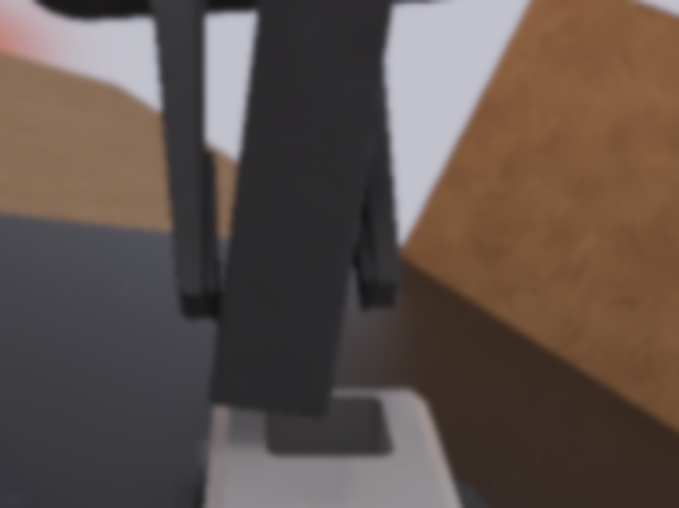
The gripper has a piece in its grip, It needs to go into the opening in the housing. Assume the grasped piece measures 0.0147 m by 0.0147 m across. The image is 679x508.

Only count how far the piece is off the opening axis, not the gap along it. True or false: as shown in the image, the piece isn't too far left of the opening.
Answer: False

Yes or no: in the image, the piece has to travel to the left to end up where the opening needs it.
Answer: No

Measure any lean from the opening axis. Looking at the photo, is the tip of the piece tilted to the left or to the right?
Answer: To the left.

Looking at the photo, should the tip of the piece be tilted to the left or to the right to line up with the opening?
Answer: To the right.

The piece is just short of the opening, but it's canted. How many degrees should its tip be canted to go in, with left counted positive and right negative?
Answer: -7°
